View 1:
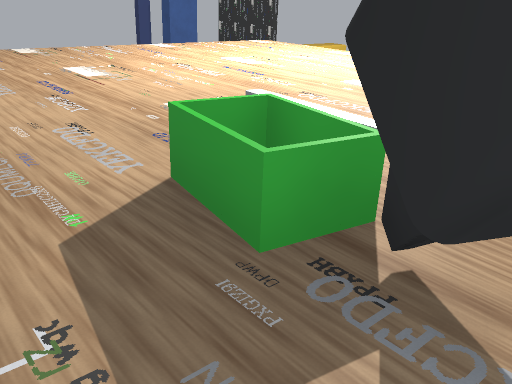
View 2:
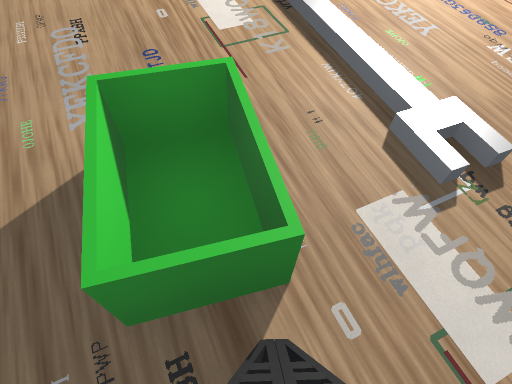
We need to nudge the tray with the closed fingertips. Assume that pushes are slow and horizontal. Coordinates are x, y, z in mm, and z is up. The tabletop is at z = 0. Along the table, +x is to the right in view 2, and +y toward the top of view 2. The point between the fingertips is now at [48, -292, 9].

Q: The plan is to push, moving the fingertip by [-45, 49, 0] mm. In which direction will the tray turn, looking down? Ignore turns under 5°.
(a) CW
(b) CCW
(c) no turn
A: a

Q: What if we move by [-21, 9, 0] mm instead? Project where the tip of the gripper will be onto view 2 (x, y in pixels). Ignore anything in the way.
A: [213, 329]
